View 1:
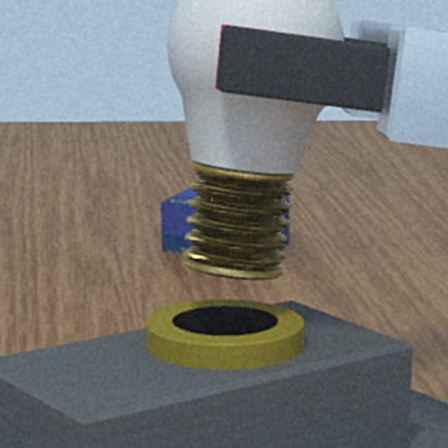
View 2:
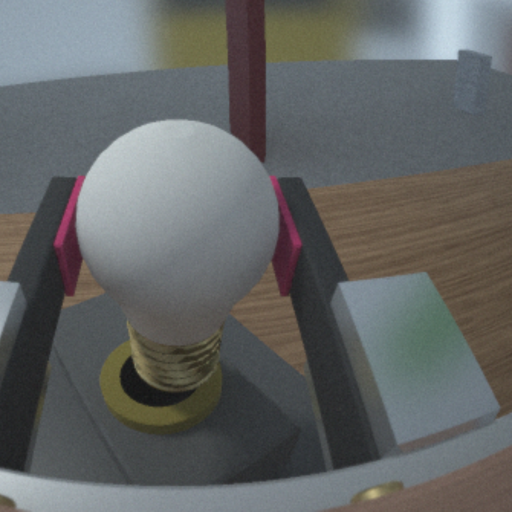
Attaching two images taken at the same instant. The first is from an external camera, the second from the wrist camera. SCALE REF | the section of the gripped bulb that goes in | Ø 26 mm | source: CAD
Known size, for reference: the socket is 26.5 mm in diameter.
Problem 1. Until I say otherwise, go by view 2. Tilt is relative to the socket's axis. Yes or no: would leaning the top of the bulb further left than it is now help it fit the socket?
yes
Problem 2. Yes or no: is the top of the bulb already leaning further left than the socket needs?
no
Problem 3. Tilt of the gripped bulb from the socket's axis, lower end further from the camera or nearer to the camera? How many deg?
7° further
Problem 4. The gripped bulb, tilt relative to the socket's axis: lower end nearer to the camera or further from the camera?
further
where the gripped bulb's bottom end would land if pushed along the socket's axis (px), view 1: (233, 314)
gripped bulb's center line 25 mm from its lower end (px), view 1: (243, 168)
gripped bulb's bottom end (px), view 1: (233, 269)
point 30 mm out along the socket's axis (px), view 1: (223, 200)
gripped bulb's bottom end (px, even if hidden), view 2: (175, 357)
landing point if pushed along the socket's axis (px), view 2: (177, 378)
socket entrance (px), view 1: (225, 320)
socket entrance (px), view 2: (160, 373)
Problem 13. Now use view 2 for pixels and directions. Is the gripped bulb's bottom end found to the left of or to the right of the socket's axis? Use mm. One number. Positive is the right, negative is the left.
5.3
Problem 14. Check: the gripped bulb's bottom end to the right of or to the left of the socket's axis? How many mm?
5.3 mm right
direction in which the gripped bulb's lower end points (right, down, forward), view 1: [-0.14, 0.94, 0.31]
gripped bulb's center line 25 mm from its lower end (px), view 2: (176, 306)
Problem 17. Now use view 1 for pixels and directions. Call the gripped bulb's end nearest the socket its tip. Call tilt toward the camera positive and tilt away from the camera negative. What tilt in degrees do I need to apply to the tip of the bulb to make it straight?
-4°
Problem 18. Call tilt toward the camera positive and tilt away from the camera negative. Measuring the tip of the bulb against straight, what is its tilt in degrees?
+4°
